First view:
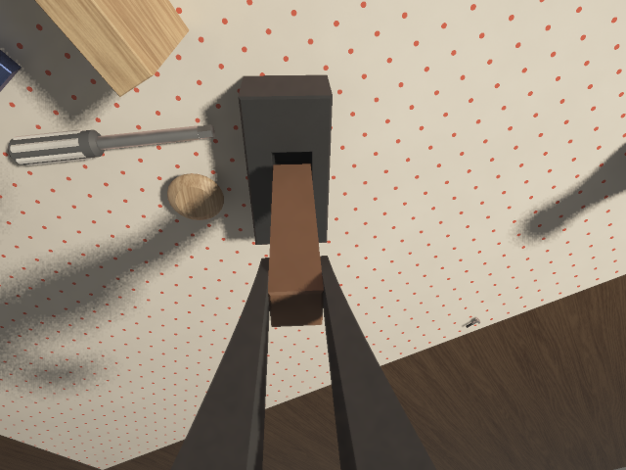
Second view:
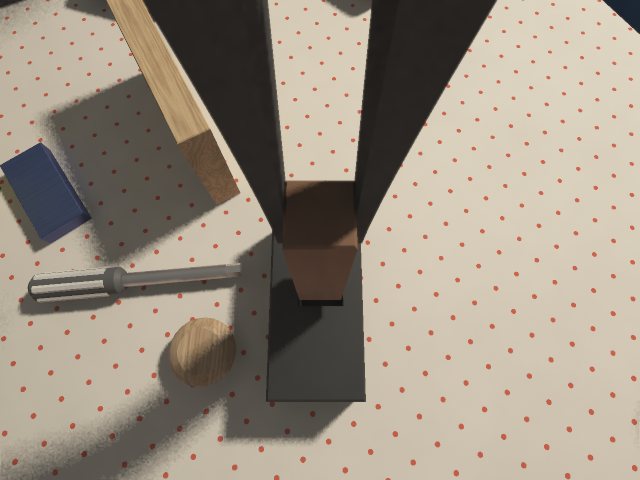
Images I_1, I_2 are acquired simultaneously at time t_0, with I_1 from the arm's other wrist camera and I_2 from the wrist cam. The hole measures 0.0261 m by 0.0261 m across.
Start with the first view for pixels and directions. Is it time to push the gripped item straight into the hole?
Yes. It's lined up and straight, so slide it straight in.
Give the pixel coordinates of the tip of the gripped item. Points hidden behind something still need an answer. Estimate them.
[292, 179]
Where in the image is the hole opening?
[292, 170]
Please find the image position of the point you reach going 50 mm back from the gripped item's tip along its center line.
[293, 228]
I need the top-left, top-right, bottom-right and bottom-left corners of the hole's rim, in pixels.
[271, 153], [311, 152], [311, 186], [273, 187]
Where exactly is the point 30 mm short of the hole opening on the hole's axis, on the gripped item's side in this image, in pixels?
[293, 195]
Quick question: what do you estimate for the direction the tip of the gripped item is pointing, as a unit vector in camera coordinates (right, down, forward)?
[-0.06, -0.64, 0.77]
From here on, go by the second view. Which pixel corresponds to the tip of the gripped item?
[320, 280]
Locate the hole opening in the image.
[320, 283]
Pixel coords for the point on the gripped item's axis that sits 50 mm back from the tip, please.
[320, 258]
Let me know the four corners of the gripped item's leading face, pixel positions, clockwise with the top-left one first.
[301, 262], [338, 262], [339, 298], [301, 298]
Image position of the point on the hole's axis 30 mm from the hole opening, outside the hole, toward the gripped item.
[320, 273]
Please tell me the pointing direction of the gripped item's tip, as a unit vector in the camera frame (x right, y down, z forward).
[0.00, 0.29, 0.96]
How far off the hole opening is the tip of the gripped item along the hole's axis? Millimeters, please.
11.7 mm
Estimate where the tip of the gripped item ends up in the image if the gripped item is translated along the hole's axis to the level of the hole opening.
[320, 284]
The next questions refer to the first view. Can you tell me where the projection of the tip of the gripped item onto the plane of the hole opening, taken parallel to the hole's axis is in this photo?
[292, 170]
